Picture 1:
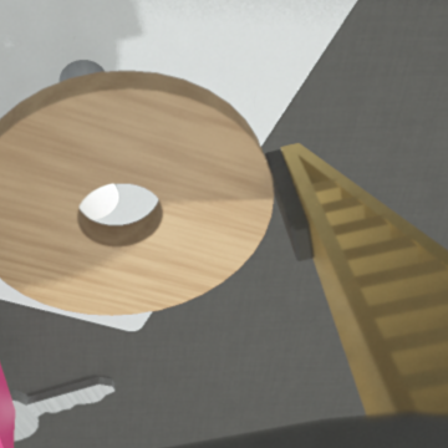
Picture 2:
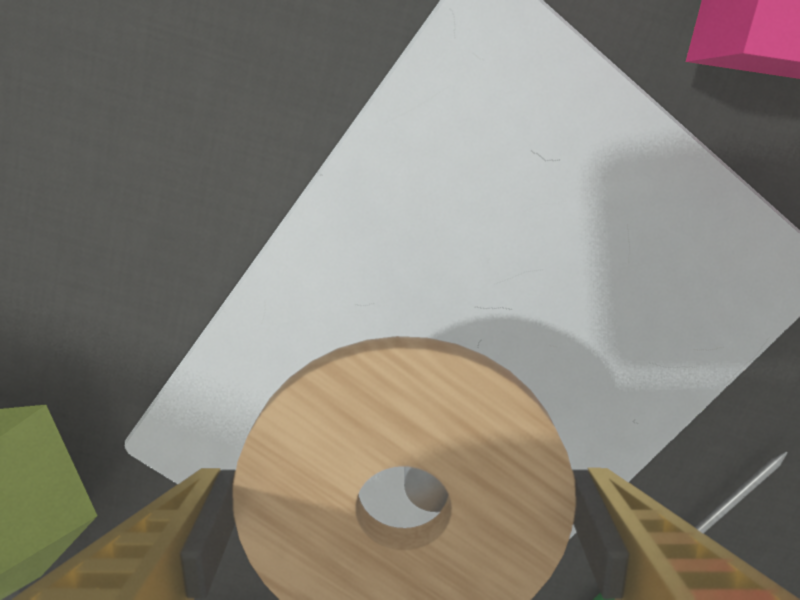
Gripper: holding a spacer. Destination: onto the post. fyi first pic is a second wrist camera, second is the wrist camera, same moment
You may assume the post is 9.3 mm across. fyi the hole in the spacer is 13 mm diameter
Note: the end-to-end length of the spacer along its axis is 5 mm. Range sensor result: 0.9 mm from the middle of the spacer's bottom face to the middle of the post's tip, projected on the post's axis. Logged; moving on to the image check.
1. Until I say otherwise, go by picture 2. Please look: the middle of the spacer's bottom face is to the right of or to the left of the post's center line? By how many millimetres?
left, 4.7 mm

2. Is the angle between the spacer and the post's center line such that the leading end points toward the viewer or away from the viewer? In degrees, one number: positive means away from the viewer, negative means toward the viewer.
2

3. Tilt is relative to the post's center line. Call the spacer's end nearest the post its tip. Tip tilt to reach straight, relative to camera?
2° toward the camera.

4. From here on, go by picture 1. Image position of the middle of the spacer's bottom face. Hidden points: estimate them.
(117, 194)

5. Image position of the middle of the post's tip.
(88, 197)

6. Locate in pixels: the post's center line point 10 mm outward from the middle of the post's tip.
(90, 242)

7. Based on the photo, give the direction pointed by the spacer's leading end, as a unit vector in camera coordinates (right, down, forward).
[-0.03, -0.63, 0.78]

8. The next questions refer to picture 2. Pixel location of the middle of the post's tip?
(436, 484)

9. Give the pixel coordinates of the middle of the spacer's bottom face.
(403, 488)

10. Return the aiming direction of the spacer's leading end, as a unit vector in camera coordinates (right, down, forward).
[0.01, -0.28, 0.96]

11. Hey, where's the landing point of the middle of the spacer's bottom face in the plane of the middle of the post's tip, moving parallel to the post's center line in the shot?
(403, 484)

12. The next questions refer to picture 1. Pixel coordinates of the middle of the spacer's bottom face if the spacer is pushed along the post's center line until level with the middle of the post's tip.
(117, 190)

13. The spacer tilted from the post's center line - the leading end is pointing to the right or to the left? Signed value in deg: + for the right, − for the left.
-1

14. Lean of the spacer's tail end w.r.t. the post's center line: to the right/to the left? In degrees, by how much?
right, 1°

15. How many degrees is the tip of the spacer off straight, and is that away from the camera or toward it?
2°, toward the camera

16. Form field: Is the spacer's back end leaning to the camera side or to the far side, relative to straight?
The back end leans 2° to the far side.
